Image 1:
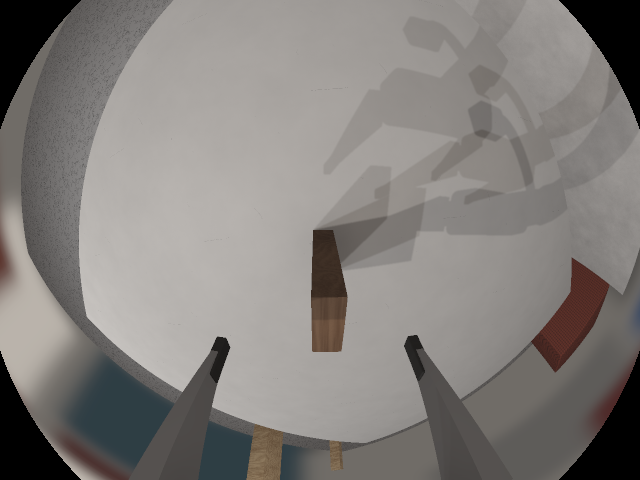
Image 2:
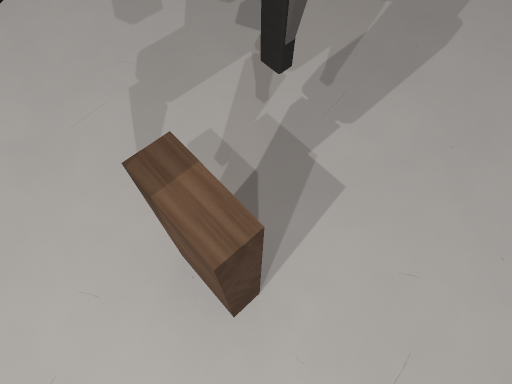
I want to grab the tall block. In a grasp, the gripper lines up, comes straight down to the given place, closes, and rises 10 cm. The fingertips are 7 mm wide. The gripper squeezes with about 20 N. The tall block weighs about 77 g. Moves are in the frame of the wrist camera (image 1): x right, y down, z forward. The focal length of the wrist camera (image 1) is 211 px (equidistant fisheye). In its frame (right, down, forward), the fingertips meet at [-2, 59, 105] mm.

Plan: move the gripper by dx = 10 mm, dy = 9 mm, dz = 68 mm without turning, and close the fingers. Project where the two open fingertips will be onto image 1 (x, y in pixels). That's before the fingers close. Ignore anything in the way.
[270, 317] and [386, 315]

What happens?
It's held firmly, and lifts cleanly.

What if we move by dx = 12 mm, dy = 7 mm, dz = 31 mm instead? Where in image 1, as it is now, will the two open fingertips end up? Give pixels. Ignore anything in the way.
[262, 333] and [404, 329]

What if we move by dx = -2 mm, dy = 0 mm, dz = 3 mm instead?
[228, 340] and [400, 339]

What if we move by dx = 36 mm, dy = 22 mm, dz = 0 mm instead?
[292, 378] and [449, 360]

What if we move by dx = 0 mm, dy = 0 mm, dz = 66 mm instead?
[258, 308] and [377, 307]

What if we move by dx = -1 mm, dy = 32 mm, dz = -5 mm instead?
[232, 389] and [398, 388]

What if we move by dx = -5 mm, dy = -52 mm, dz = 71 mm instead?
[252, 247] and [372, 247]

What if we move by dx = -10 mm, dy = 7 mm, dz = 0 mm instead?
[215, 350] and [387, 353]

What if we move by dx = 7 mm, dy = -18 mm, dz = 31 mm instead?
[253, 300] and [400, 298]
